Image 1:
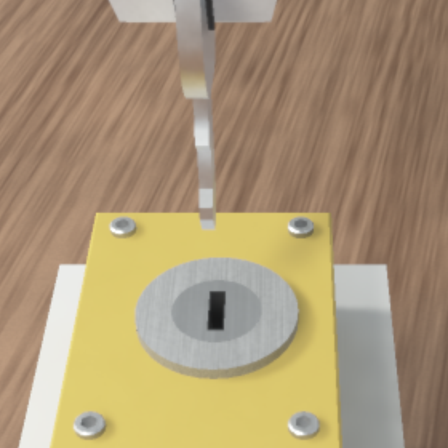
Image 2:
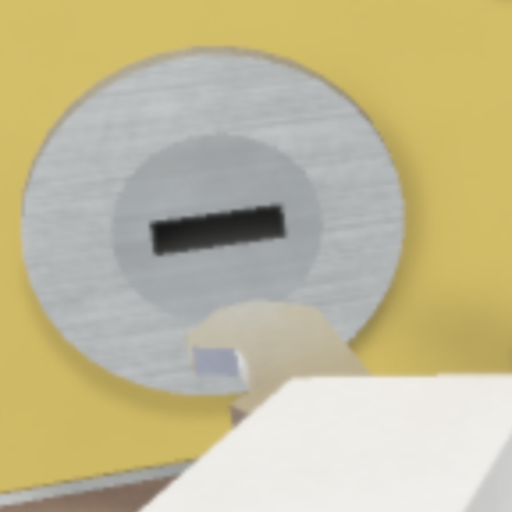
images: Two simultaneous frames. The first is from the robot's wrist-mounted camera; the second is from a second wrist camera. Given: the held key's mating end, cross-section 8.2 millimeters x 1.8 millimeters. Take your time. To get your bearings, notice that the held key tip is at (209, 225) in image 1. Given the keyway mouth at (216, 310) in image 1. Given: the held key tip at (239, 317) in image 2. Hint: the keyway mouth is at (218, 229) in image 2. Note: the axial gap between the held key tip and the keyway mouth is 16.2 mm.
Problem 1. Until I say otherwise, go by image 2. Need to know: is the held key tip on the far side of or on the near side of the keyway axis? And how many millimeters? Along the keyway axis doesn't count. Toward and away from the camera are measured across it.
0 mm
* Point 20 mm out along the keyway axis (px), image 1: (208, 204)
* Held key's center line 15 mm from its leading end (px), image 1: (203, 123)
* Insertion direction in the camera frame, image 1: [0.00, 0.63, 0.78]
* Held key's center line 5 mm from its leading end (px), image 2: (260, 346)
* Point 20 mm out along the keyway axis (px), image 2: (241, 344)
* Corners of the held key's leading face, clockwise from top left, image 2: (217, 308), (256, 300), (260, 326), (221, 335)
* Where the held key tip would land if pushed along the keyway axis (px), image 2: (221, 226)
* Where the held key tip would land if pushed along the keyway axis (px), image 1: (215, 309)

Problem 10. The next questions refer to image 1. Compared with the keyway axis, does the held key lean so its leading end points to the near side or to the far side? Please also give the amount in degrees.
10° to the near side

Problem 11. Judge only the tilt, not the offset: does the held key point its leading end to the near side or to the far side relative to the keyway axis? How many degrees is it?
10° to the near side
